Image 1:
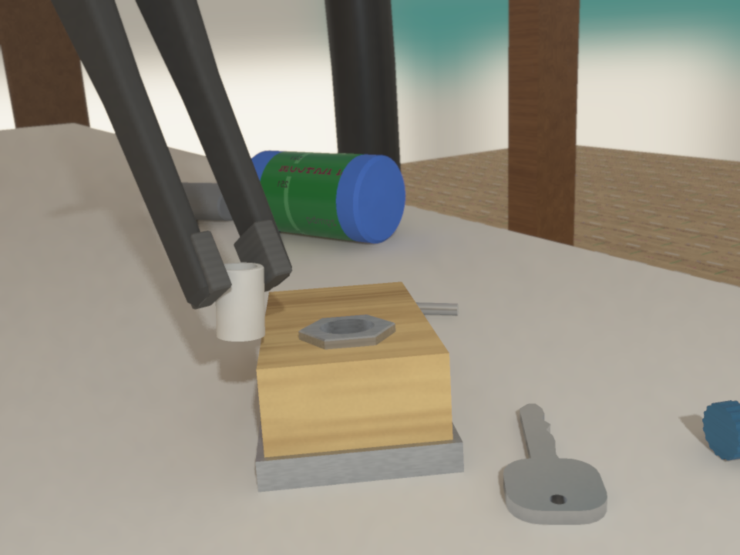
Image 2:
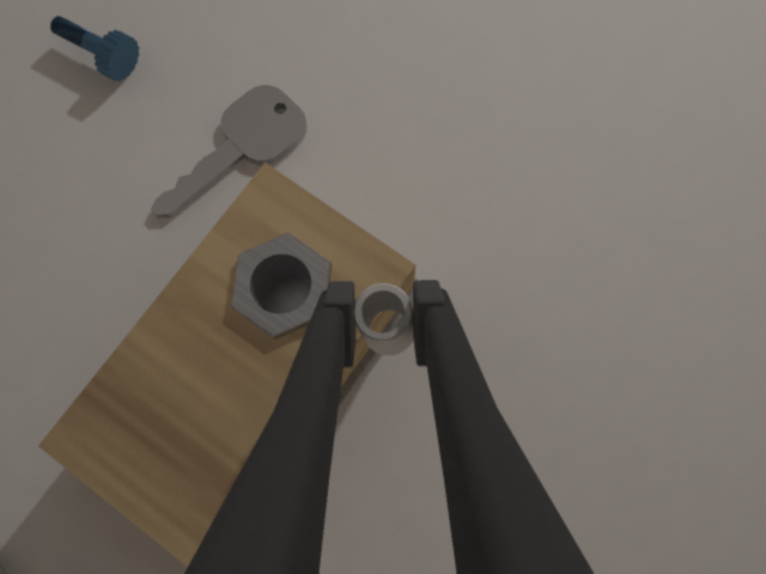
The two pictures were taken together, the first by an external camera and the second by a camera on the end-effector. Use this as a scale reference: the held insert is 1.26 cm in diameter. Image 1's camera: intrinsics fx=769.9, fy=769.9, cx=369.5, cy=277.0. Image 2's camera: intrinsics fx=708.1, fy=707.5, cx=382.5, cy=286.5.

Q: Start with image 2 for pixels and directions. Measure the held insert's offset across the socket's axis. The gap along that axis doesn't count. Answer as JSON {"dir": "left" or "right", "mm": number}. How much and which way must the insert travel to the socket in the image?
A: {"dir": "left", "mm": 26.5}
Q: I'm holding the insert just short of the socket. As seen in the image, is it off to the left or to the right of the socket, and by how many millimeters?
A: To the right, 26.5 mm
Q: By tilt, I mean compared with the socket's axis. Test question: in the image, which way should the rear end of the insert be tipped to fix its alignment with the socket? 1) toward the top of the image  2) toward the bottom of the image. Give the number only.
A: 2
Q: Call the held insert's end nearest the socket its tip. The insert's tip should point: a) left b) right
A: a
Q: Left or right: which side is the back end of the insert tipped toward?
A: Left
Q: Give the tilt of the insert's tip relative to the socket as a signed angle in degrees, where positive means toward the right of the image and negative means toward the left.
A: +3.4°
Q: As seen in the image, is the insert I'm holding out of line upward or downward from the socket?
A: downward
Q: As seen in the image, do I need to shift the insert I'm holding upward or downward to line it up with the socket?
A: upward
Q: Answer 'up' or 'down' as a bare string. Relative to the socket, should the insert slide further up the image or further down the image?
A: up
